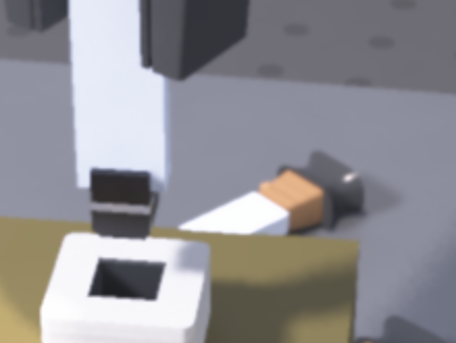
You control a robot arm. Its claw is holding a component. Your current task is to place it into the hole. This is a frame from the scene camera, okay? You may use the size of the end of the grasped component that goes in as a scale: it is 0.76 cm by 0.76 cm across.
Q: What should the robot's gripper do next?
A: It's lined up and straight, so slide it straight in.
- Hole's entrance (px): (127, 279)
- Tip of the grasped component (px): (126, 226)
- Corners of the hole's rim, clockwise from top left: (100, 258), (163, 263), (154, 299), (90, 295)
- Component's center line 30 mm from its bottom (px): (119, 19)
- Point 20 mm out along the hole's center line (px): (123, 148)
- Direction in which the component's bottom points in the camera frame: [0.01, 0.79, 0.62]
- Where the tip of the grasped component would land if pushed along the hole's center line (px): (127, 278)
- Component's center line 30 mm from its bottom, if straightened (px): (119, 18)
